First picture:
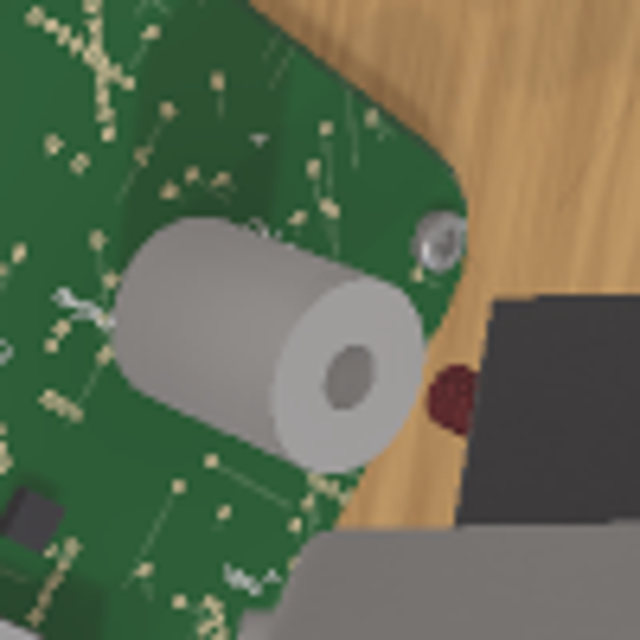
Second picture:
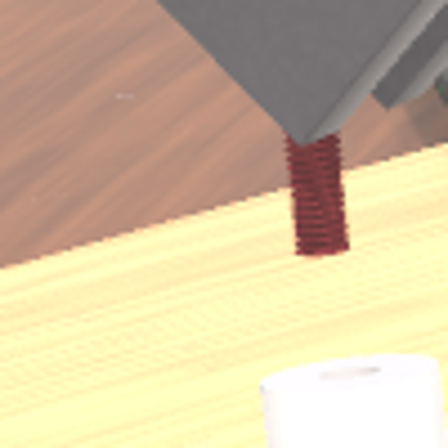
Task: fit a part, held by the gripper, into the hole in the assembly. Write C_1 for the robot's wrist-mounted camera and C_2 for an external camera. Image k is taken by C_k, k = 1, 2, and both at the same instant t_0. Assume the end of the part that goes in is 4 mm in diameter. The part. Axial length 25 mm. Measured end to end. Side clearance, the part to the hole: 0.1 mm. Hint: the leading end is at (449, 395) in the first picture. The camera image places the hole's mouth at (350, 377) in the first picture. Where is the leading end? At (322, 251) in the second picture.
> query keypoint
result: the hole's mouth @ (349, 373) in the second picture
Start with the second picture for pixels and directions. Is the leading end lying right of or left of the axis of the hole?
left
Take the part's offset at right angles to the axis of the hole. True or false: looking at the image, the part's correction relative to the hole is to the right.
True
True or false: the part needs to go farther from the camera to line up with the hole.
True
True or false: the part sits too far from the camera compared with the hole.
False
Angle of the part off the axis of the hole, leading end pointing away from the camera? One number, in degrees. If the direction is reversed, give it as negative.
2
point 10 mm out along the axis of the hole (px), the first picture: (462, 424)
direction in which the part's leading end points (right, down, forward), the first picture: [-0.72, -0.27, 0.64]
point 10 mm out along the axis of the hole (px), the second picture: (331, 229)
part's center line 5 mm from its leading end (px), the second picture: (315, 179)
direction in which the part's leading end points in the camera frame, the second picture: [0.09, 0.94, 0.33]
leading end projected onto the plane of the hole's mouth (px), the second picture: (337, 377)
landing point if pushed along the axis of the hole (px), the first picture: (350, 354)
